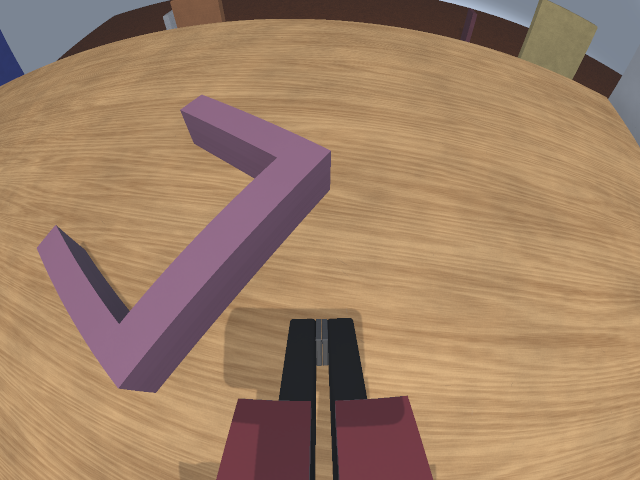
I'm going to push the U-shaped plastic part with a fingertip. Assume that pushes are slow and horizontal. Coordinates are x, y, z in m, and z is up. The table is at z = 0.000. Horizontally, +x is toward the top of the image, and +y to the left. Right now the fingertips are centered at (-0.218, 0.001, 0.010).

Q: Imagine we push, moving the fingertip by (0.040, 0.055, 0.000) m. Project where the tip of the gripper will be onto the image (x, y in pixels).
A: (216, 252)

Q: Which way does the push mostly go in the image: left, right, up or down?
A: left

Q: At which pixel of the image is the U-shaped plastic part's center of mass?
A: (186, 230)

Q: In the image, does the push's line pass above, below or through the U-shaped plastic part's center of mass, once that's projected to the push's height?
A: Through it

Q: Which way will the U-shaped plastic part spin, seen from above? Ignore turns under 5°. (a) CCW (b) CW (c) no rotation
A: c

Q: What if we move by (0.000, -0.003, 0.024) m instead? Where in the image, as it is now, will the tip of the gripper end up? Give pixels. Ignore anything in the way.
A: (328, 318)

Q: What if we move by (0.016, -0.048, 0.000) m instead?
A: (419, 296)
